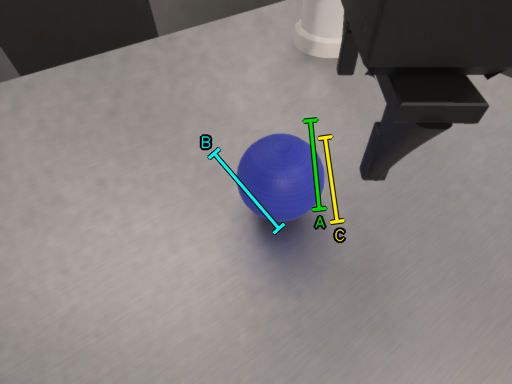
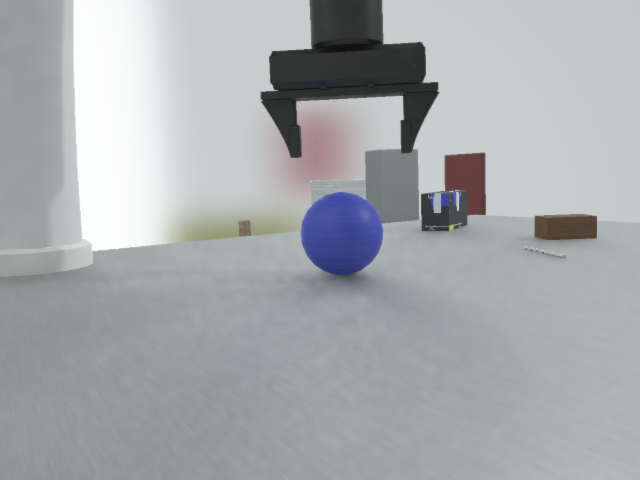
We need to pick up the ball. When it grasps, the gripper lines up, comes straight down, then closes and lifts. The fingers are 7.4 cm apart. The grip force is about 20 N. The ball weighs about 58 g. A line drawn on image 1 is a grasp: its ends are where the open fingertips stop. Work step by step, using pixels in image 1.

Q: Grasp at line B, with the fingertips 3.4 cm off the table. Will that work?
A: Open fingertips: (214, 153) and (278, 228)
Way in: clear.
The fingers overlap it by 1.1 cm from their tips.
They only catch its edge, so the first finger pushes it aside.
Answer: No.
